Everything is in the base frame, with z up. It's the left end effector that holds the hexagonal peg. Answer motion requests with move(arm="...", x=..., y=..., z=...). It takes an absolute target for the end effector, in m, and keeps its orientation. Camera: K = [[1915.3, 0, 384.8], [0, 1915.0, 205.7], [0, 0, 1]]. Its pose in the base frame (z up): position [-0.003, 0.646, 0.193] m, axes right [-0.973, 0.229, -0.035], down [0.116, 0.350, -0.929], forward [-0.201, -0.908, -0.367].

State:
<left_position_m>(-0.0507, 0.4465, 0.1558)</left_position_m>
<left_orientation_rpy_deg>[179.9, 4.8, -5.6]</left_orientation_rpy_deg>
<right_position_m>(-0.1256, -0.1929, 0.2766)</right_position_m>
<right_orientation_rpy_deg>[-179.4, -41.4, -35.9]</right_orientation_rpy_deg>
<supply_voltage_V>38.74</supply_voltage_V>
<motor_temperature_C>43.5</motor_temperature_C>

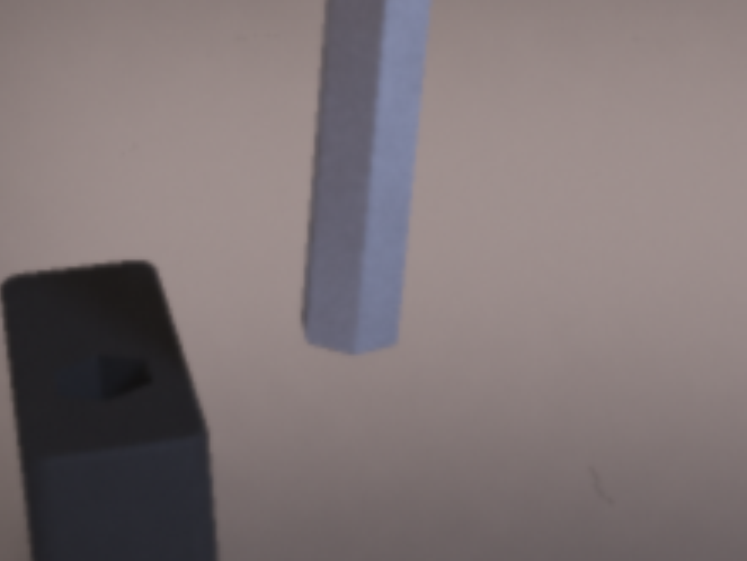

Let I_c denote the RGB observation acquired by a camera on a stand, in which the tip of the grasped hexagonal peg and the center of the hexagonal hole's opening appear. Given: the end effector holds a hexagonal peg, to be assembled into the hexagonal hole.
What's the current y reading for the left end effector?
0.4465 m
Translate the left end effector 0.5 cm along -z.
move(arm="left", x=-0.0507, y=0.4465, z=0.1508)
